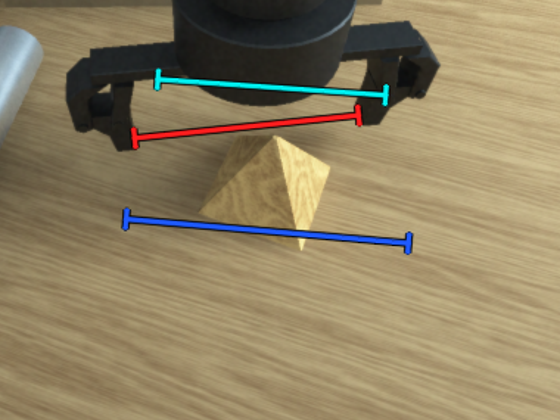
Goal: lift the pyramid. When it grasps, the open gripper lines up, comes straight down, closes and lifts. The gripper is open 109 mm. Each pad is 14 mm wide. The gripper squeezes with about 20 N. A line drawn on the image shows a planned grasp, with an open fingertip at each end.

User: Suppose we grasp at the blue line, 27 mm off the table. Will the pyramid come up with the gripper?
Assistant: No
